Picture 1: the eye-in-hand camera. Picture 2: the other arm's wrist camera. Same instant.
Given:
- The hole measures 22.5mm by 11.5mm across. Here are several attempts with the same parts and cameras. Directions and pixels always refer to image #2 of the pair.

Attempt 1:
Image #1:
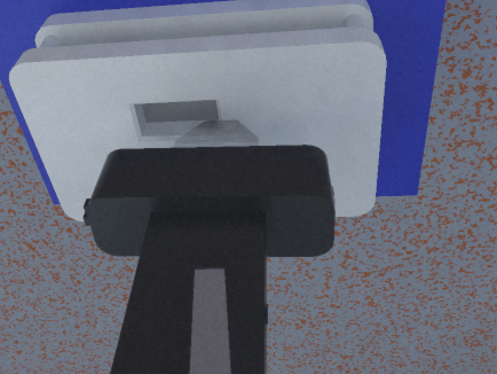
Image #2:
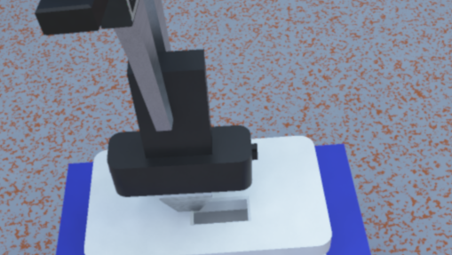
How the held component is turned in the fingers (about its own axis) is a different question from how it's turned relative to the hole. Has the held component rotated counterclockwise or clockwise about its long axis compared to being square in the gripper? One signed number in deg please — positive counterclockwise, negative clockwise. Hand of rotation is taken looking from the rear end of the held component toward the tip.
6
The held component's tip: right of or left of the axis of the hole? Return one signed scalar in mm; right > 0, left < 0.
-12
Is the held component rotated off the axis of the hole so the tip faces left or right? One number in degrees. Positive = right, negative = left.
0

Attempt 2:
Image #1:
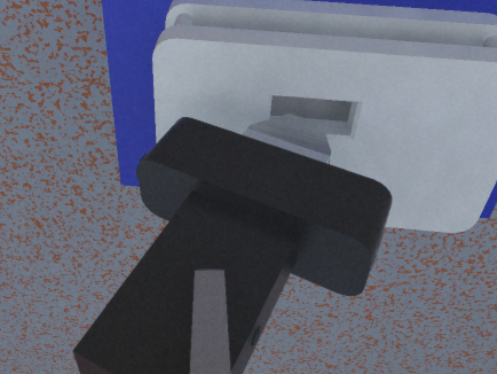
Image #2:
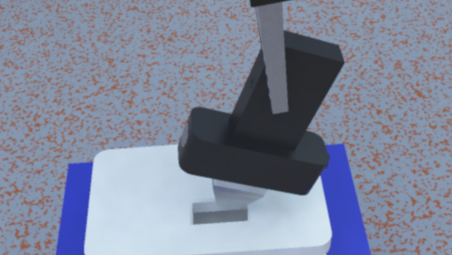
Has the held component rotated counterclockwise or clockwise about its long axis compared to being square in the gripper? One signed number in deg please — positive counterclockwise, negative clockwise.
0
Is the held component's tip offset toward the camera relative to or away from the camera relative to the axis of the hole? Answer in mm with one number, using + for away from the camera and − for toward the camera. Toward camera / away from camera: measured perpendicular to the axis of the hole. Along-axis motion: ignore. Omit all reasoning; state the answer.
-5
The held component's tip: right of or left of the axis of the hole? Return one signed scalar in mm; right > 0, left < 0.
3
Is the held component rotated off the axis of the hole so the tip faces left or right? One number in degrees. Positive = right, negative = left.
-22
